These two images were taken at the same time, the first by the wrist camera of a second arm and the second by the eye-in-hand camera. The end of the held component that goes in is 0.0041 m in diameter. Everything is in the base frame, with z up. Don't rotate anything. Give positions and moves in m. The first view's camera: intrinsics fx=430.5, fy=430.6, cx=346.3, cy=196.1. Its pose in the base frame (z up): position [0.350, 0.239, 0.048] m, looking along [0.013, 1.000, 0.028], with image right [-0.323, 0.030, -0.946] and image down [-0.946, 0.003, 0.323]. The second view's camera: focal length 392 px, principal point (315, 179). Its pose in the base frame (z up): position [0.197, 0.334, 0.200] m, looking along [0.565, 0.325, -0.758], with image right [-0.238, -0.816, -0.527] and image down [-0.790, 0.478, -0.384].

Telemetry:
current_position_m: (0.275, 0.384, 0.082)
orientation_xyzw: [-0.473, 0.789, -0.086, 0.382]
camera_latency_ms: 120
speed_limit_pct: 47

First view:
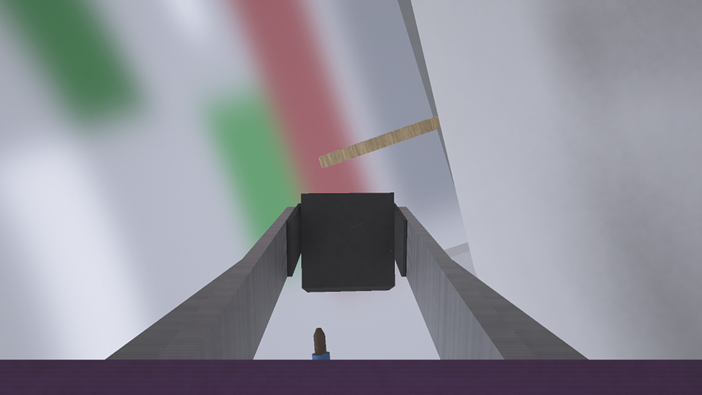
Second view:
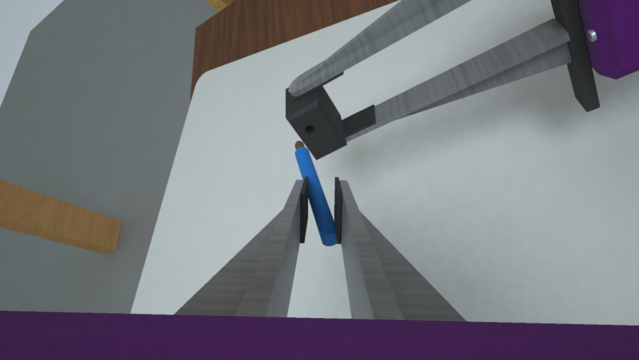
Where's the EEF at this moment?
(0.275, 0.384, 0.082)
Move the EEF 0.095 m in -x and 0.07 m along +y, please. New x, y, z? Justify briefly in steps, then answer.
Now at (0.275, 0.384, 0.082)
Move by (-0.095, 0.070, 0.000)
x: 0.275 - 0.095 = 0.180
y: 0.384 + 0.070 = 0.454
z: 0.082 + 0.000 = 0.082
=> (0.180, 0.454, 0.082)
